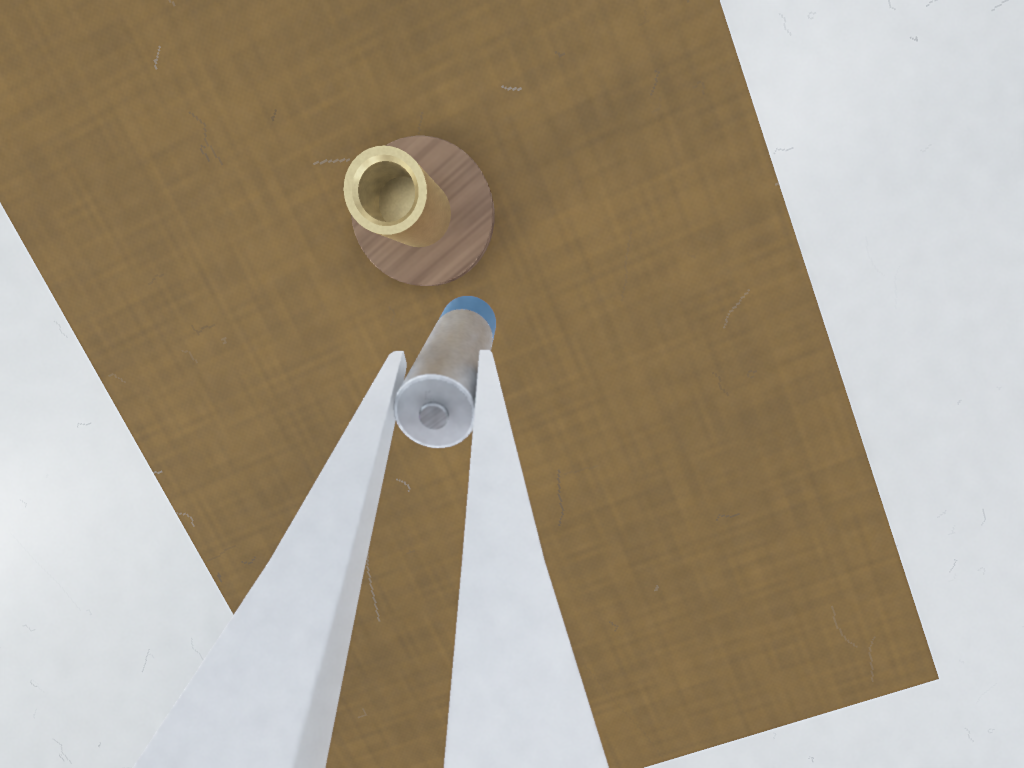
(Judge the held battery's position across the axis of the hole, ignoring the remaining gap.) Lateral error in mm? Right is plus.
23.4 mm
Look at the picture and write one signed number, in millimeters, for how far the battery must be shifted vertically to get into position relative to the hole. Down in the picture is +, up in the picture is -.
-34.6 mm
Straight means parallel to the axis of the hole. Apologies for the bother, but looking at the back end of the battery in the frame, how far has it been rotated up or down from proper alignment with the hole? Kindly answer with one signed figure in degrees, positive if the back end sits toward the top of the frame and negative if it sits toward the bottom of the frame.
-15°
